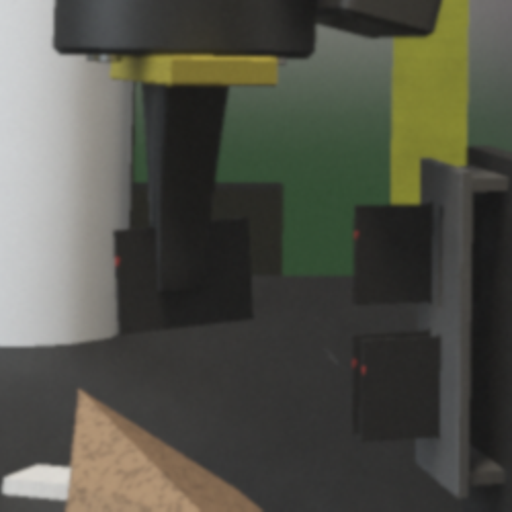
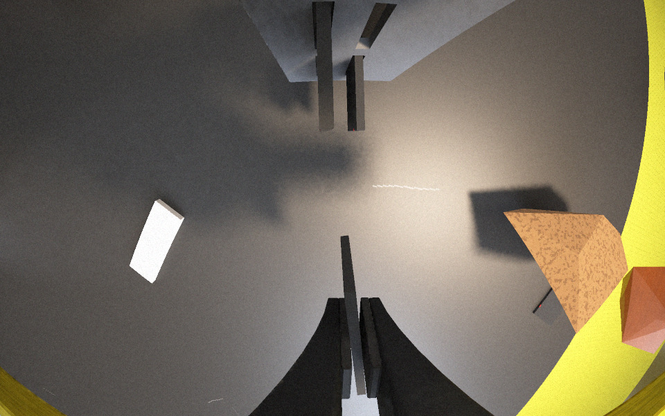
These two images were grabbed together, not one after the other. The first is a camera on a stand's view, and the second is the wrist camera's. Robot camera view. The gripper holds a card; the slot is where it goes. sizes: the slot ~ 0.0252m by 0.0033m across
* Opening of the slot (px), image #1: (440, 257)
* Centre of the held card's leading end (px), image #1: (250, 268)
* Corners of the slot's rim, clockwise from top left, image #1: (439, 204), (443, 206), (441, 310), (438, 308)
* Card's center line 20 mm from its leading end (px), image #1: (167, 277)
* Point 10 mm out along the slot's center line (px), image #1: (400, 258)
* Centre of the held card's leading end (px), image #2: (346, 258)
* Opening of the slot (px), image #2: (372, 30)
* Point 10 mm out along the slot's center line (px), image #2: (374, 80)
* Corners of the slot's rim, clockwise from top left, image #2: (375, 2), (397, 4), (369, 49), (355, 48)
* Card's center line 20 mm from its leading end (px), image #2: (354, 328)
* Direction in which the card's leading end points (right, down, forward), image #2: [-0.12, -0.94, -0.31]
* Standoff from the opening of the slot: 4.5 cm
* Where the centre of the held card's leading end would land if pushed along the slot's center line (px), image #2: (341, 33)
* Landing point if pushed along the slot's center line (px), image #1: (434, 261)
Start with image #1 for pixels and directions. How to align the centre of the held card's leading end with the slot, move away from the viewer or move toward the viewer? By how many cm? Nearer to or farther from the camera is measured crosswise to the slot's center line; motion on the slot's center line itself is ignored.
Toward, 0.6 cm
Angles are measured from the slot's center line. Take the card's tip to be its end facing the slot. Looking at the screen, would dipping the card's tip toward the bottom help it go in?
Yes
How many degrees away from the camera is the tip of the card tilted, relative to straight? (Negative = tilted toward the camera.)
5°
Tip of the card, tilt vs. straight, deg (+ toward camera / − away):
-5°
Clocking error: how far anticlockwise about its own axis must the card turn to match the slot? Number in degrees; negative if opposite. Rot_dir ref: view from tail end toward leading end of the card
-3
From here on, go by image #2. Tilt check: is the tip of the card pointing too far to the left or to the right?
left
